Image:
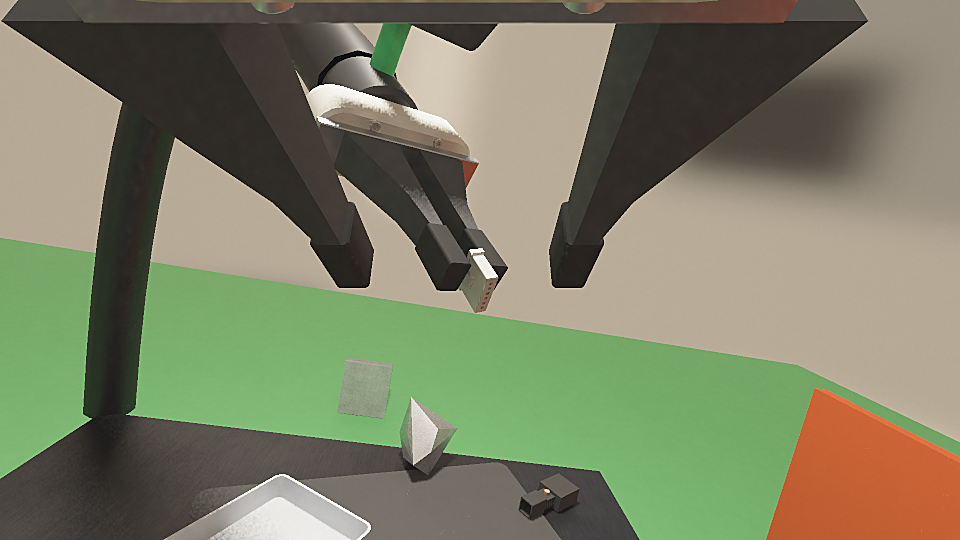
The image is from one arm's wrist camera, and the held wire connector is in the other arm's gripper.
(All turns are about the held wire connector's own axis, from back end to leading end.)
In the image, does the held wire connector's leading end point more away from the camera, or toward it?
toward
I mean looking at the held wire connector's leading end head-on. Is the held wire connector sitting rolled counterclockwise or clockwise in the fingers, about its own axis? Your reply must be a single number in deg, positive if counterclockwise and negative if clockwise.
14
